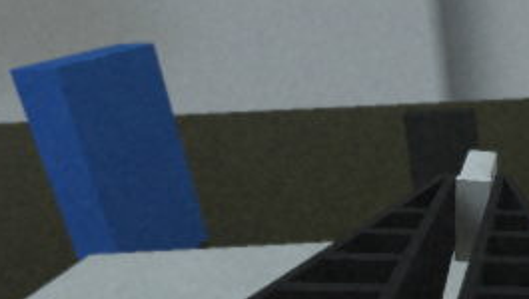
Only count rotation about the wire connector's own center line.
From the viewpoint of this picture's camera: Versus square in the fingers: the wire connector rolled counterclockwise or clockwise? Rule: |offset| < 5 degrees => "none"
none
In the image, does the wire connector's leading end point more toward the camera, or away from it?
away
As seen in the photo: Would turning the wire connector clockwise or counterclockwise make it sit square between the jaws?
counterclockwise
